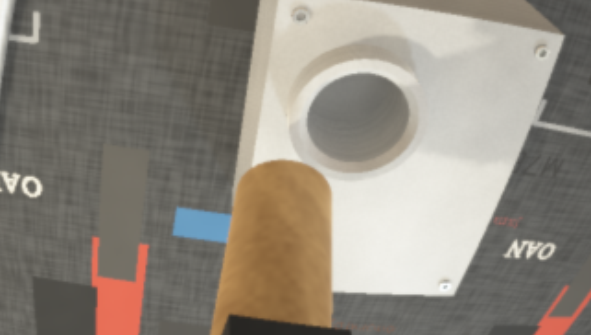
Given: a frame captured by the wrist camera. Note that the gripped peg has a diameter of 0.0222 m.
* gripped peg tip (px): (284, 197)
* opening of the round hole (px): (360, 123)
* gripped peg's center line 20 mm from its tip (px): (278, 262)
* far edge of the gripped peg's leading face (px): (293, 230)
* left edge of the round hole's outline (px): (308, 134)
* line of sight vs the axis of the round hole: 34°
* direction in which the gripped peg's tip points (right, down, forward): [0.12, -0.59, 0.80]
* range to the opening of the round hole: 14.4 cm
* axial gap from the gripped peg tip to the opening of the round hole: 12.9 mm
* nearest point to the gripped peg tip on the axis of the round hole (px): (370, 154)
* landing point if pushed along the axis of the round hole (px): (280, 164)
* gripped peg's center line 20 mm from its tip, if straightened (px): (290, 258)
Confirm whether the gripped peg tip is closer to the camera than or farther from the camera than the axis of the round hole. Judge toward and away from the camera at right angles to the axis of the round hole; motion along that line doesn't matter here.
farther
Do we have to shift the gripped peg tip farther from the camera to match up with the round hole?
no
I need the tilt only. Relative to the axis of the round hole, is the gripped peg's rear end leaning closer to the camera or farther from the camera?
farther
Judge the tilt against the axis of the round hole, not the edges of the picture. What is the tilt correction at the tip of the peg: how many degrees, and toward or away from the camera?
2° away from the camera
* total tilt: 8°
